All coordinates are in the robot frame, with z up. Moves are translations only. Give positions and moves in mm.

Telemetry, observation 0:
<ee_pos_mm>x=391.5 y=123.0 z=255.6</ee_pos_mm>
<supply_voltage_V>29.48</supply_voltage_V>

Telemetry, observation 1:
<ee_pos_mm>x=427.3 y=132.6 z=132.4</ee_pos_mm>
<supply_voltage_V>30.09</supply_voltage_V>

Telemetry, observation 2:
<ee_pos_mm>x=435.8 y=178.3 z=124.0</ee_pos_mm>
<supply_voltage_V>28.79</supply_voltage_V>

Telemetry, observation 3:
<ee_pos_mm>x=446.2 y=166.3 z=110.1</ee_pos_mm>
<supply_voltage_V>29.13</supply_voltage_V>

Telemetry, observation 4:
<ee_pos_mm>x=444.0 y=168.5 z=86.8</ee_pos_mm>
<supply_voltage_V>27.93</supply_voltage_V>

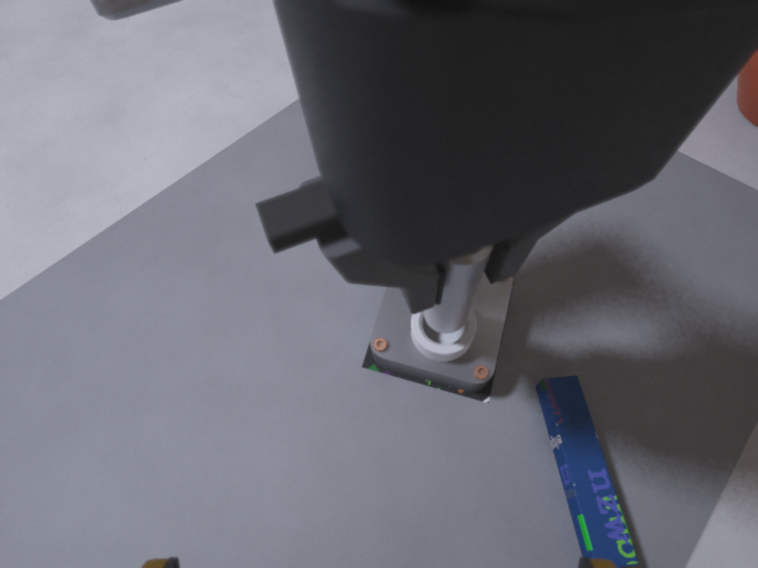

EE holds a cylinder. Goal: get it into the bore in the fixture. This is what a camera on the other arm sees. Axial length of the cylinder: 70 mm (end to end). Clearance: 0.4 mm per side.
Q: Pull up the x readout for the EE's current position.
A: 444.0

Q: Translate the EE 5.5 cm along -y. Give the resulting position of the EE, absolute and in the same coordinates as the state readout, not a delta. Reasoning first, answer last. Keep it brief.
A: Now at x=444.0 y=168.5 z=86.8
Move by x=0.0 y=-55.0 z=0.0
x: 444.0 + 0.0 = 444.0
y: 168.5 - 55.0 = 113.5
z: 86.8 + 0.0 = 86.8
Answer: x=444.0 y=113.5 z=86.8

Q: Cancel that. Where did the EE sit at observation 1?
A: x=427.3 y=132.6 z=132.4
